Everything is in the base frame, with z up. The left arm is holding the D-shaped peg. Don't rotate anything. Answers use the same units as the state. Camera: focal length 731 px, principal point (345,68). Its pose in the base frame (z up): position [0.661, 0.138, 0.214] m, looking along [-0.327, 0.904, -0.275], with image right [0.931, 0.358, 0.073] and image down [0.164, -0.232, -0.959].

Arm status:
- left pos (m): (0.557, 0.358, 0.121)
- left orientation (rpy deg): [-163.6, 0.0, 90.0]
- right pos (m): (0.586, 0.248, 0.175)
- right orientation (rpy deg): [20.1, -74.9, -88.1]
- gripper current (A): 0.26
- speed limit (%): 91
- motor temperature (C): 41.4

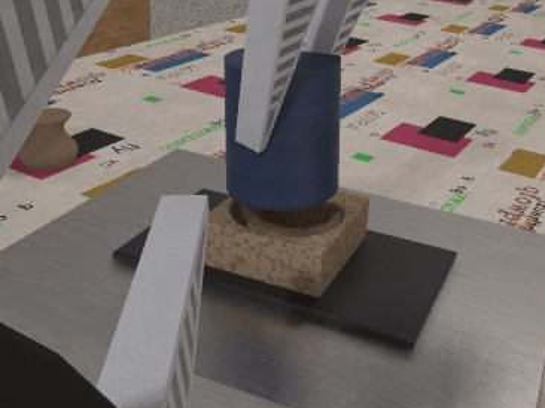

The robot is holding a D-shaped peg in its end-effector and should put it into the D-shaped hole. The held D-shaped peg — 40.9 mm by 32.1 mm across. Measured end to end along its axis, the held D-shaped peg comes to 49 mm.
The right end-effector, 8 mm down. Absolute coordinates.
(0.586, 0.248, 0.167)
